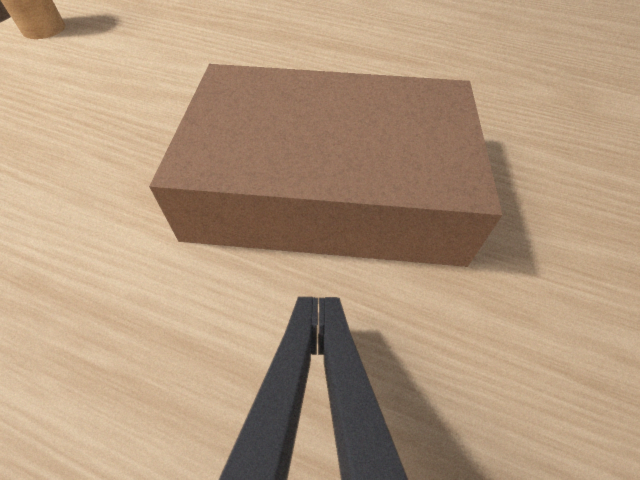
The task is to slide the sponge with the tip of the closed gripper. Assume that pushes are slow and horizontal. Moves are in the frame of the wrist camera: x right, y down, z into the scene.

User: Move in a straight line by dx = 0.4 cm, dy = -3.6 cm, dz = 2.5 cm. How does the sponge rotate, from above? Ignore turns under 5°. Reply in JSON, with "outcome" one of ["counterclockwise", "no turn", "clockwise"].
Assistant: {"outcome": "no turn"}

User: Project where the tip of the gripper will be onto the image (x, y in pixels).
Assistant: [330, 197]
